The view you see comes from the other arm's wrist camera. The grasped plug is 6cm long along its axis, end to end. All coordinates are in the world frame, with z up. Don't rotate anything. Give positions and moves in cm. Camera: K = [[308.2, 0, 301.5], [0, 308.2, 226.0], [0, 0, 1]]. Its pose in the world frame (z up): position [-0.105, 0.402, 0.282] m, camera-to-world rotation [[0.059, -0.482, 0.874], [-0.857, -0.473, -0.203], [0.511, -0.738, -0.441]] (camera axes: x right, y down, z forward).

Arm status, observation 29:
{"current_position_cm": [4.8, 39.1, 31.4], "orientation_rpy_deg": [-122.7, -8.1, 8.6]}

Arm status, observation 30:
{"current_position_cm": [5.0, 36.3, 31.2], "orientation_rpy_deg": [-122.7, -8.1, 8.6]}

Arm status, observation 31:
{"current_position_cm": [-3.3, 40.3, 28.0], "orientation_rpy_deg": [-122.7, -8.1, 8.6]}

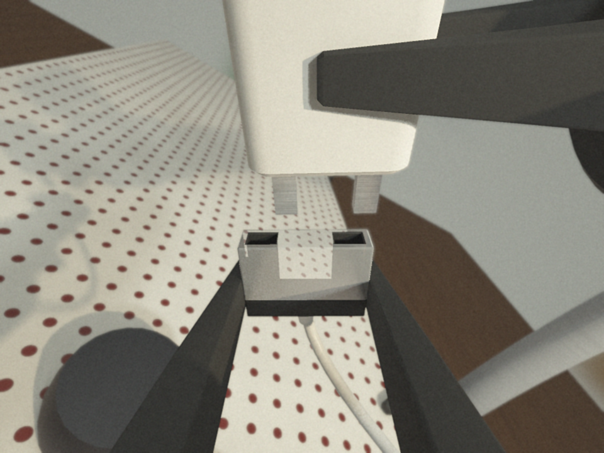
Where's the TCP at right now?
[-3.3, 40.3, 28.0]

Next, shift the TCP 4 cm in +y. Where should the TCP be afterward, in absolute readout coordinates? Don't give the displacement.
[-3.3, 44.3, 28.0]

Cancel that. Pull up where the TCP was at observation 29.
[4.8, 39.1, 31.4]

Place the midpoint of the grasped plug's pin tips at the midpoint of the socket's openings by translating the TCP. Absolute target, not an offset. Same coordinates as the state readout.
[-4.6, 40.7, 27.6]

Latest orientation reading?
[-122.7, -8.1, 8.6]
